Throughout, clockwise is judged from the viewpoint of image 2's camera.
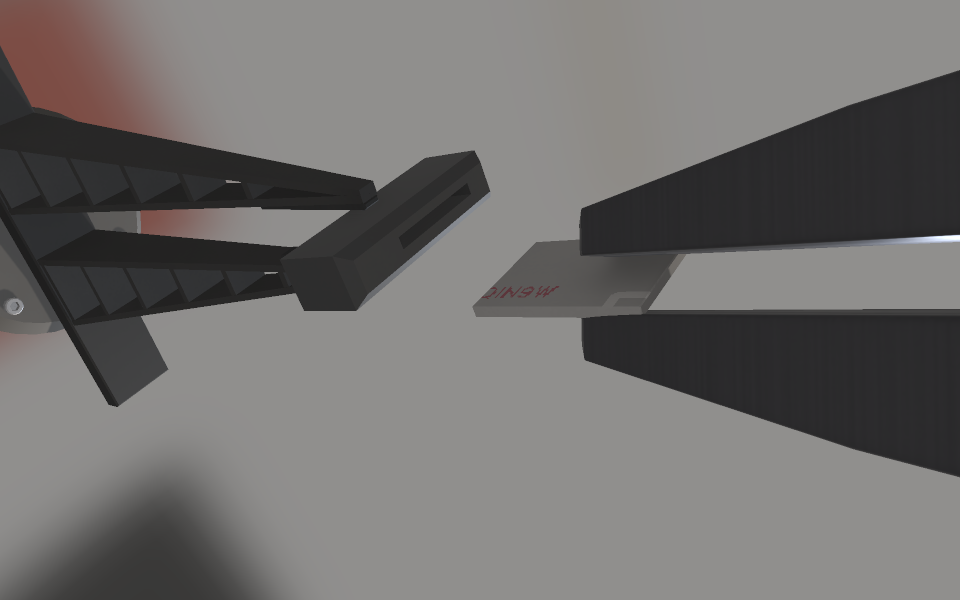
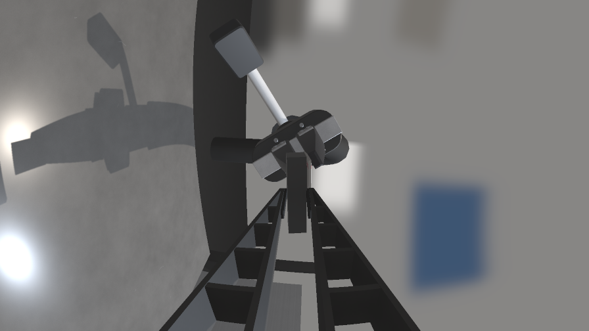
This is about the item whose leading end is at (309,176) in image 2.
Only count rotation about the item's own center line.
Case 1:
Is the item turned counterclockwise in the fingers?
no
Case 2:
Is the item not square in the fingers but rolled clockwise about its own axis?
yes
